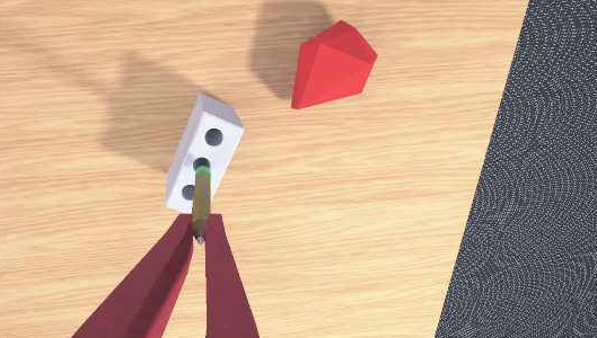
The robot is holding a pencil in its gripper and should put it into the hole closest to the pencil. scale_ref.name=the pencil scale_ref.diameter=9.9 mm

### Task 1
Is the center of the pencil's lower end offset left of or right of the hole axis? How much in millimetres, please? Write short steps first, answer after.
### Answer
Leading end at (203, 173), hole at (201, 166)
Gap along the axis ≈ 10.5 mm
Pushed straight in, it lands at (202, 167)
Its miss has a component of 0.7 px right
Scale that way ≈ 1.56 px/mm
Offset = 0.7 / 1.56 = 0.4 mm
Answer: 0.4 mm right
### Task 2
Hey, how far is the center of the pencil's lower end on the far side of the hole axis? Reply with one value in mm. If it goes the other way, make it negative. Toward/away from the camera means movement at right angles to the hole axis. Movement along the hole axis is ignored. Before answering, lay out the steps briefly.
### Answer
Leading end at (203, 173), hole at (201, 166)
Gap along the axis ≈ 10.5 mm
Pushed straight in, it lands at (202, 167)
Its miss has a component of 1.5 px away from the camera
Scale that way ≈ 1.48 px/mm
Offset = 1.5 / 1.48 = 1.0 mm
Answer: 1.0
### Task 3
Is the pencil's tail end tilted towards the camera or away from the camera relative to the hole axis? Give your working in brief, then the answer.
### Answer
Leading end at (203, 173)
50 mm back along its center line: (202, 200)
If it were straight, that would be at (208, 208)
The difference has a component of 9.0 px towards the camera
At about 1.78 px/mm, that's 9.0 / 1.78 = 5.1 mm
Its tail end leans asin(5.1 / 50) = 6° that way, so its leading end points away from the camera
Answer: towards
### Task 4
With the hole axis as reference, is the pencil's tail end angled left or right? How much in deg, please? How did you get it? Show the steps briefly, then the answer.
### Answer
Leading end at (203, 173)
50 mm back along its center line: (202, 200)
If it were straight, that would be at (208, 208)
The difference has a component of 4.8 px left
At about 1.97 px/mm, that's 4.8 / 1.97 = 2.4 mm
Its tail end leans asin(2.4 / 50) = 3° that way, so its leading end points right
Answer: 3° left
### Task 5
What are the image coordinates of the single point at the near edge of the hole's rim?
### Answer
(200, 157)
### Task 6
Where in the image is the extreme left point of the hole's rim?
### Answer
(192, 167)
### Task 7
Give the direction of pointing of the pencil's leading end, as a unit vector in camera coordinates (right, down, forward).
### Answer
[-0.05, -0.41, 0.91]
